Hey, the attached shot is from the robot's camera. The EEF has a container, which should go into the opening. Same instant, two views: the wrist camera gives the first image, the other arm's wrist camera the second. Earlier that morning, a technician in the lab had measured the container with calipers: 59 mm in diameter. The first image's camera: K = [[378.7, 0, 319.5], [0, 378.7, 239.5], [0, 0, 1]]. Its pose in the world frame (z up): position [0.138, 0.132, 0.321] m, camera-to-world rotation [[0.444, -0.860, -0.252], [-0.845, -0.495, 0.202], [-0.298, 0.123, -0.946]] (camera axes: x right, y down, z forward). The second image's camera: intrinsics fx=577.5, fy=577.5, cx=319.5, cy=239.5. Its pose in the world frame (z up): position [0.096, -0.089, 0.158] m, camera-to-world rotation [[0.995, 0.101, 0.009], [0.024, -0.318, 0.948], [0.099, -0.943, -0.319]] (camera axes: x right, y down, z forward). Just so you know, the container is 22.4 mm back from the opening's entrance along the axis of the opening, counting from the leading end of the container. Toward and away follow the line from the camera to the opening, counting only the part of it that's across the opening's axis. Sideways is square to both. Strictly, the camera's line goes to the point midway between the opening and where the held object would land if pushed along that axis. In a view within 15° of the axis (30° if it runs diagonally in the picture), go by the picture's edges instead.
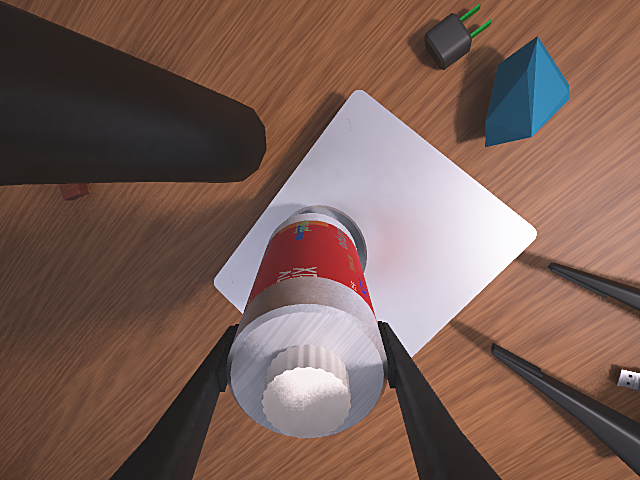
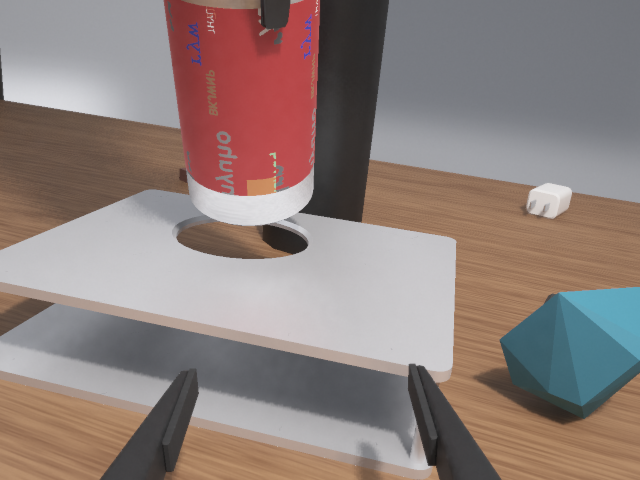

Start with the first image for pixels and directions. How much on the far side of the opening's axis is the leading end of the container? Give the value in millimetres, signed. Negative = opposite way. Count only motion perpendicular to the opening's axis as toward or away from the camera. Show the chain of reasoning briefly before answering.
The first image: leading end at [311, 255], opening at [319, 253]
The second image: leading end at [251, 190], opening at [243, 233]
Let g be the gap along the axis, d the offset away from the first image's camera, and s the offset downward in the first image
s ≈ -1.2 mm
In the first image it looks 5.2 mm out along the axis: 0.34 g + 0.94 d + 0.01 s = 5.2
In the second image it looks 21.0 mm out along the axis: 0.95 g + 0.21 d - 0.24 s = 21.0
Solving: g = 22.4 mm, d = -2.5 mm
So: -2.5
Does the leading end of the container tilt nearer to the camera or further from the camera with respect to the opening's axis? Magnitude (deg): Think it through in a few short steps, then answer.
Leading end at [311, 255]
50 mm back along its center line: [310, 290]
If it were straight, that would be at [281, 270]
The difference has a component of 14.0 px nearer to the camera
At about 1.72 px/mm, that's 14.0 / 1.72 = 8.1 mm
Its tail end leans asin(8.1 / 50) = 9° that way, so its leading end points further from the camera
So: 9° further
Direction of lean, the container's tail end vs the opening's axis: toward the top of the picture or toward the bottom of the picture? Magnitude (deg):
19° down
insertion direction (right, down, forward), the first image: [0.30, -0.12, 0.95]
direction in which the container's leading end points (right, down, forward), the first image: [-0.01, -0.33, 0.94]
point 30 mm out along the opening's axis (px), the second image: [247, 174]
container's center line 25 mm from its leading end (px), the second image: [249, 145]
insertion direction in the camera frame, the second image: [-0.10, 0.94, 0.32]
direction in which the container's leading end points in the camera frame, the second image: [-0.04, 0.77, 0.64]
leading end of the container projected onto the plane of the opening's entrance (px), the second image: [249, 234]
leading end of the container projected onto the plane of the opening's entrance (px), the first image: [321, 250]
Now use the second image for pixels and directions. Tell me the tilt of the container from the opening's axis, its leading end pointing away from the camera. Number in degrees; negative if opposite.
21
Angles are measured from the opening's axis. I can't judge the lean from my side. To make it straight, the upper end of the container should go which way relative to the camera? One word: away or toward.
away
